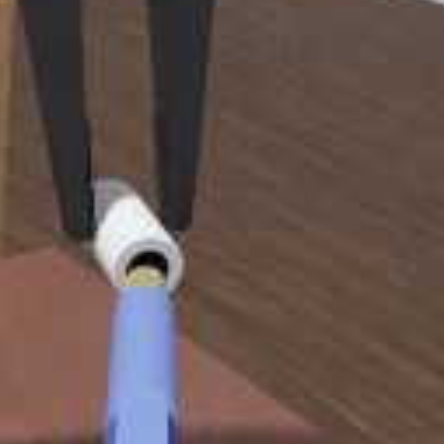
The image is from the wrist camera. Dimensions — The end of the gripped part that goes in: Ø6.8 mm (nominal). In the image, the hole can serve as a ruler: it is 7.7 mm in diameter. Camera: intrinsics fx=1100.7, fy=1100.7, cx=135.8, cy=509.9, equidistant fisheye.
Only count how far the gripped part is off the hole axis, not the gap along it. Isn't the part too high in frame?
Yes
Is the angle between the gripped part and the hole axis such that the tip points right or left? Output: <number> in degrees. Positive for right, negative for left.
16
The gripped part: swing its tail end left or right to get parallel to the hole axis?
right
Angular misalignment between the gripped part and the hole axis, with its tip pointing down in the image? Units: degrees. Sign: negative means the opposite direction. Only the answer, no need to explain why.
5
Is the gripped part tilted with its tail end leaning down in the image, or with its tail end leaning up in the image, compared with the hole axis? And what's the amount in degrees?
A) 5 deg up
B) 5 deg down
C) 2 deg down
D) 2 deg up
A
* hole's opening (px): [147, 270]
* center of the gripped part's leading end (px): [144, 285]
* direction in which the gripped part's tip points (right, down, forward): [0.01, -0.54, 0.84]
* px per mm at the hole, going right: 5.7
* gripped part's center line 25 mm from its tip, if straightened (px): [192, 358]
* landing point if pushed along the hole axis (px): [129, 261]
